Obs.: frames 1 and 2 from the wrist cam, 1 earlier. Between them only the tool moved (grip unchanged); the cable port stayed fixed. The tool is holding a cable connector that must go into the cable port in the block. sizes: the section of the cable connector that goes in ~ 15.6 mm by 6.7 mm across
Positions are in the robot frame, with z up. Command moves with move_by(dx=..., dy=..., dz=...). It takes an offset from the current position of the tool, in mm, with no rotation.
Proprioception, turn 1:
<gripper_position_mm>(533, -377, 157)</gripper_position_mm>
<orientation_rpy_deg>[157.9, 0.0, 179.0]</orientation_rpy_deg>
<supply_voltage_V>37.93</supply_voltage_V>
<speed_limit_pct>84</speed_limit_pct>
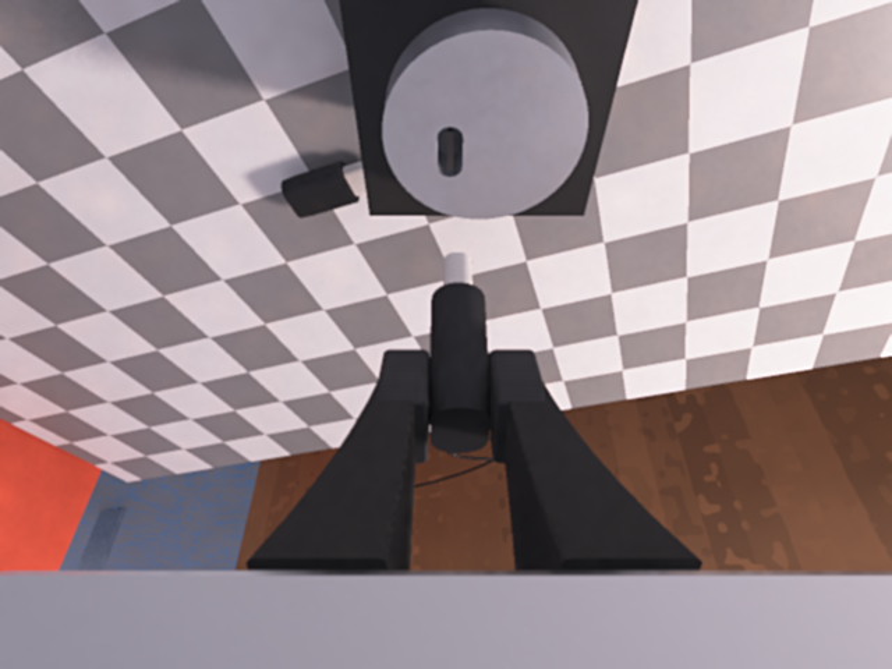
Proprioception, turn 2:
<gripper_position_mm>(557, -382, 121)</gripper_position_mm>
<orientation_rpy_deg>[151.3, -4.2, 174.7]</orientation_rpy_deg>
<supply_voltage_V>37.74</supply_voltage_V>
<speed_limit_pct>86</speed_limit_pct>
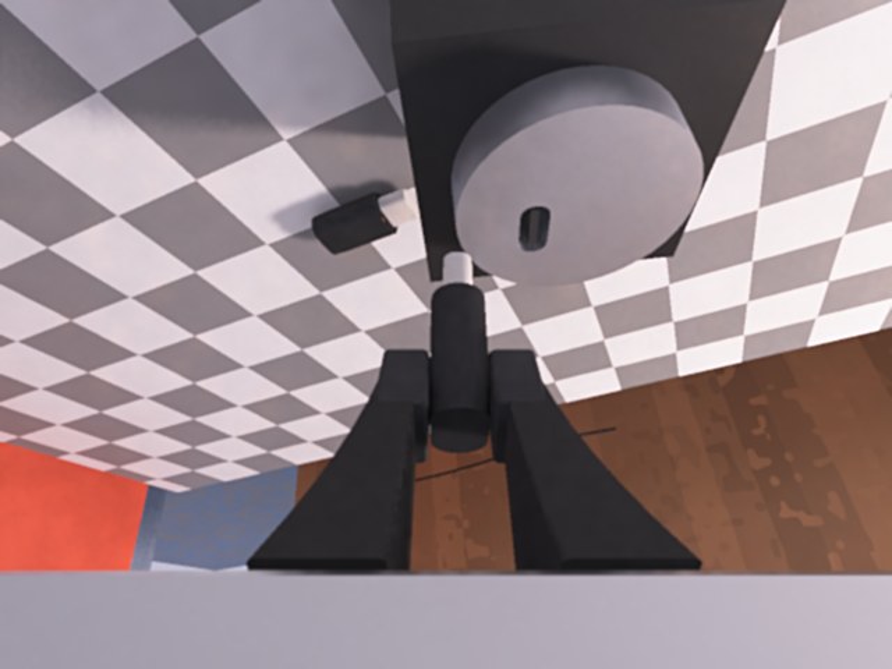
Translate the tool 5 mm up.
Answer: move_by(dx=0, dy=0, dz=5)
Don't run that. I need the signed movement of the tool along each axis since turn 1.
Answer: (24, -5, -36)
